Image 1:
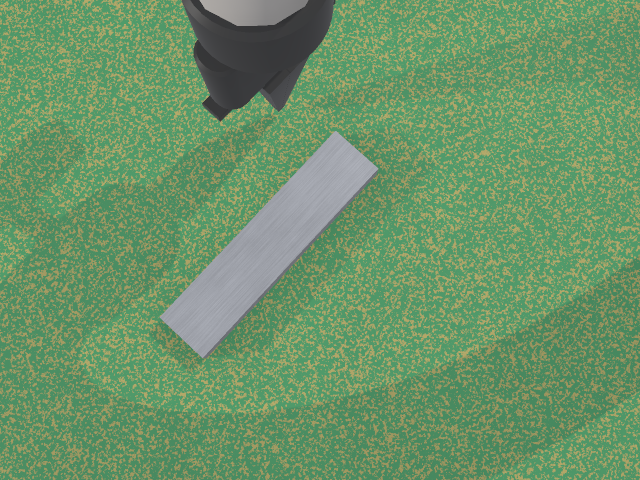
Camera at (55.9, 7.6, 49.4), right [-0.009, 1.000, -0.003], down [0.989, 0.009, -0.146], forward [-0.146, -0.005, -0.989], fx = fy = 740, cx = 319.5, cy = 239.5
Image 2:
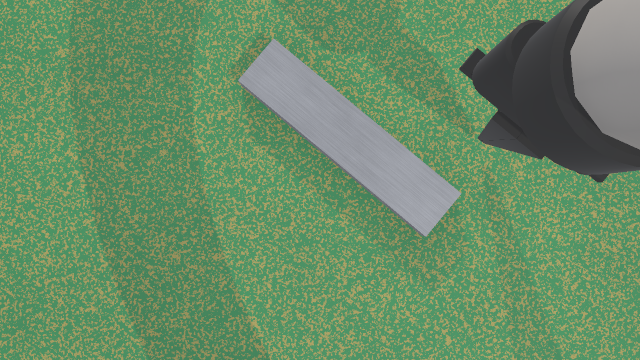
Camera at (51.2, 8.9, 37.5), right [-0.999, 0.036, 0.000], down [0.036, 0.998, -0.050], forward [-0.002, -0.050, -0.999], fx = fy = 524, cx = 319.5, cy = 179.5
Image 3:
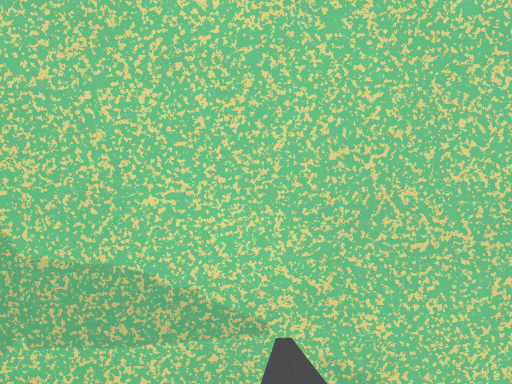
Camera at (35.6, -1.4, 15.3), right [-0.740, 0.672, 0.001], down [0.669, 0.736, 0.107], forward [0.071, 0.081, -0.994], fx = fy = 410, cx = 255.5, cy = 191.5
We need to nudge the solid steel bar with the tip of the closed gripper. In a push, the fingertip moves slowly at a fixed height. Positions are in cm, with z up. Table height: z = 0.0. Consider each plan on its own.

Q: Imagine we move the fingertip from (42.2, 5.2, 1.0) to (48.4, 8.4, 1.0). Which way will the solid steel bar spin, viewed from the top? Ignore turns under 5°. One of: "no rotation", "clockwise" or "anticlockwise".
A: clockwise

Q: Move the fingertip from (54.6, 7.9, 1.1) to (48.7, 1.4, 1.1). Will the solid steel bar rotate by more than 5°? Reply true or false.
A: true

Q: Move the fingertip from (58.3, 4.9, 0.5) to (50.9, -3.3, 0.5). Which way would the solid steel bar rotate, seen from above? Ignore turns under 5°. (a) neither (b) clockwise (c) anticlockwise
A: b

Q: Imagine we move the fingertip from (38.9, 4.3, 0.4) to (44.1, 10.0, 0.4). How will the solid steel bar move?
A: It slides, and turns clockwise by about 15° (seen from above).

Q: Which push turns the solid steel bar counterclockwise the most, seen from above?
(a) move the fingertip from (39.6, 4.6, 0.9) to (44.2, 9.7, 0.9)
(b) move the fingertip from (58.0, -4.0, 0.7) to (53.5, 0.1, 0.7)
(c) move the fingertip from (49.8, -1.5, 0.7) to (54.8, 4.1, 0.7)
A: (c)

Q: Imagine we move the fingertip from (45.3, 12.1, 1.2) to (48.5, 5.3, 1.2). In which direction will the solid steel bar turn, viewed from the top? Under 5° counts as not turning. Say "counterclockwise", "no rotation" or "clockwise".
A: counterclockwise

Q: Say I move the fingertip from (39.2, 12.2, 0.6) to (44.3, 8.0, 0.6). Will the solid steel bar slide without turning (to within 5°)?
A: Yes.

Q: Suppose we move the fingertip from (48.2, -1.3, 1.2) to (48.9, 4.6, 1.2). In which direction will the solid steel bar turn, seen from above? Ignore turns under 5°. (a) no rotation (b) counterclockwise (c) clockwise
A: a

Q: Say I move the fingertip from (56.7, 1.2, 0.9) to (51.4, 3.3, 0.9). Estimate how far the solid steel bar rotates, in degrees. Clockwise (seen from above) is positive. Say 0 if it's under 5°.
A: 8
